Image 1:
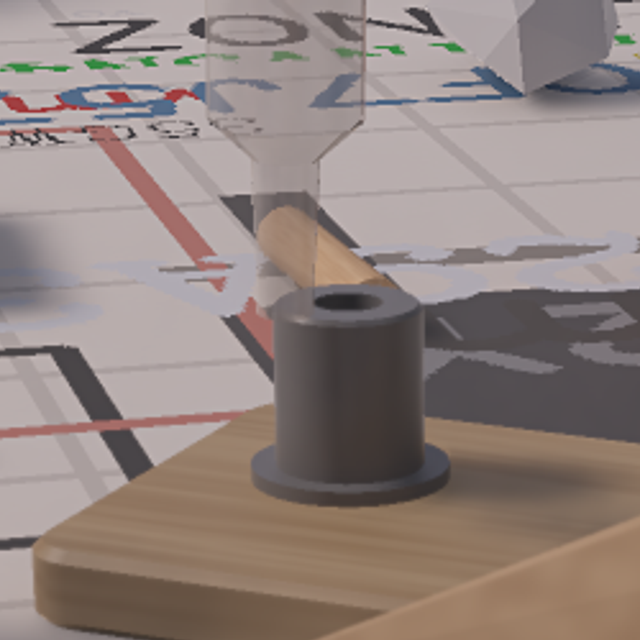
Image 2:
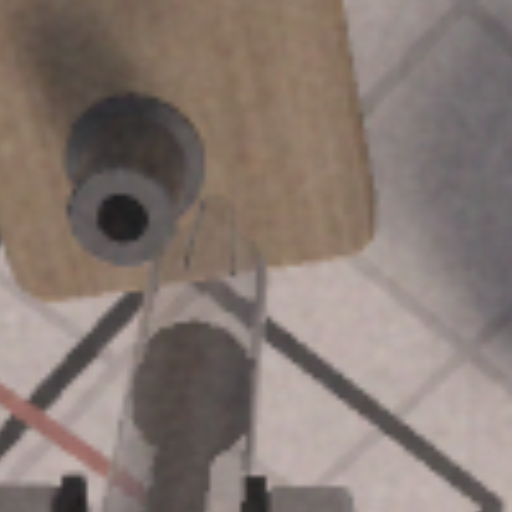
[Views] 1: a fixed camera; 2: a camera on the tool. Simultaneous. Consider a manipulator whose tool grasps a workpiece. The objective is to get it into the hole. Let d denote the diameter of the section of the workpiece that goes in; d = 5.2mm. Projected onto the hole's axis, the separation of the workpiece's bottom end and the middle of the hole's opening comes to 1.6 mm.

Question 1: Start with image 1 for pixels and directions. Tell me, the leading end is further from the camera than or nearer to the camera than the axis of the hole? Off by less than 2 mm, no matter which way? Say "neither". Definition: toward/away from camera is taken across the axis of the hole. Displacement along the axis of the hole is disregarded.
Nearer

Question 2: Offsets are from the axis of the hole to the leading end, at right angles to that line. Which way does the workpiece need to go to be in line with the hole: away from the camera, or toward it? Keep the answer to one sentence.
It needs to go away from the camera.

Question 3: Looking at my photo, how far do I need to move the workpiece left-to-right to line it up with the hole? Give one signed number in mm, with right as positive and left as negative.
+4.8 mm

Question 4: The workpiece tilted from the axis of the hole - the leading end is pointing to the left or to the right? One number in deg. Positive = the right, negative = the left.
-1.3

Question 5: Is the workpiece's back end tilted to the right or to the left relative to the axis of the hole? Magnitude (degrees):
Right, 1.3 degrees

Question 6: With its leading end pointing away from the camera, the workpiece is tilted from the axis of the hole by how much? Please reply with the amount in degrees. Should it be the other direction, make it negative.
1.5
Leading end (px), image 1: (285, 313)
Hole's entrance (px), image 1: (347, 302)
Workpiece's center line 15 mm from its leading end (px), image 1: (285, 117)
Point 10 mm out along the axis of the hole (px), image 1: (345, 175)
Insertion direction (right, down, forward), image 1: [-0.02, 0.93, 0.36]
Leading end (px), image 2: (217, 213)
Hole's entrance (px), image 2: (122, 218)
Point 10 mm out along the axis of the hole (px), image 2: (111, 263)
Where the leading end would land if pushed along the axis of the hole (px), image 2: (218, 206)
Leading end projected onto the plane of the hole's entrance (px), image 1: (285, 334)
